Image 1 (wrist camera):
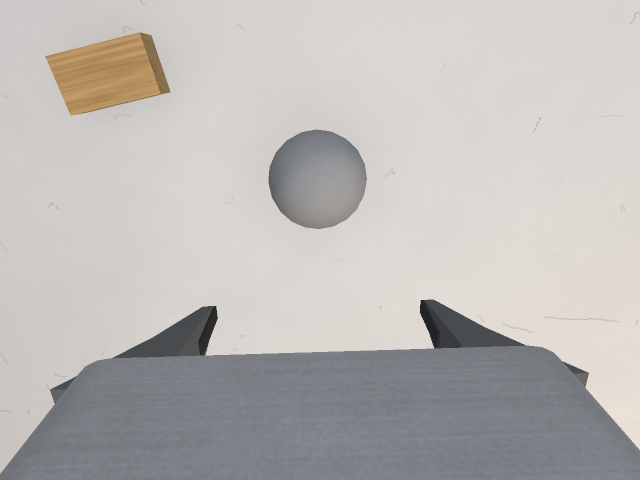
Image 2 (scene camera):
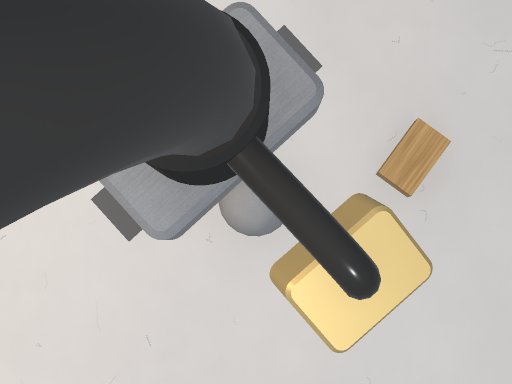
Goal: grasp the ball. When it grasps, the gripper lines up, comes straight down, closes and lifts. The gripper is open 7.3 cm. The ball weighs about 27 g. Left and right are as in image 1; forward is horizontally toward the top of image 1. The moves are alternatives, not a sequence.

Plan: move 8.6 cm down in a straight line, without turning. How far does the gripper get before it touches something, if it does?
About 7.8 cm

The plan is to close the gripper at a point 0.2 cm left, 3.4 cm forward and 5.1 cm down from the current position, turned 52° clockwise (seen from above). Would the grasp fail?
No

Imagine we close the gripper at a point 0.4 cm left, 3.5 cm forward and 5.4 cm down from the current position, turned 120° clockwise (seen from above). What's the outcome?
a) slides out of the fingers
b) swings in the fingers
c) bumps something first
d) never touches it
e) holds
e

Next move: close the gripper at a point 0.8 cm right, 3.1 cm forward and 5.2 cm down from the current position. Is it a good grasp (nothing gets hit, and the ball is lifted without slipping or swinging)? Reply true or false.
true

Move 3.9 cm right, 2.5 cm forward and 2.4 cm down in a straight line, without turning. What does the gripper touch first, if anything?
Nothing

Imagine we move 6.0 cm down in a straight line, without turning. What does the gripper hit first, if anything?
Nothing
